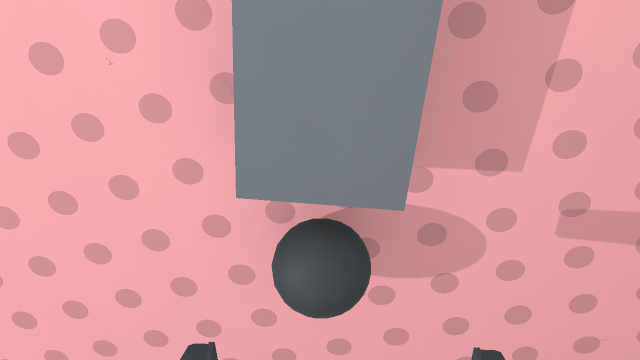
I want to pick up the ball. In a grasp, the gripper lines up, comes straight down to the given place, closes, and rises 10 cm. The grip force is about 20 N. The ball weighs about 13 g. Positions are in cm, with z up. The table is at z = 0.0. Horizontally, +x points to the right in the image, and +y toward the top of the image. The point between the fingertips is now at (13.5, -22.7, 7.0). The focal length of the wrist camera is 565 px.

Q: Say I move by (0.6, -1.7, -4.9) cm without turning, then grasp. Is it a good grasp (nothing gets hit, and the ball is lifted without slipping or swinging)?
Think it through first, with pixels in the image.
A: Open fingertips: (266, 275) and (455, 279)
Their height above the table: 2.1 cm
Way in: clear.
The fingers overlap it by 1.4 cm from their tips.
Width at the pads: 3.3 cm
Once gripped, the pads press on it about 10° from head-on.
Weight: about 13 g
Center of mass: (321, 267), 0.1 cm horizontally from the middle of where it's gripped
The pads can hold that.
Answer: Yes
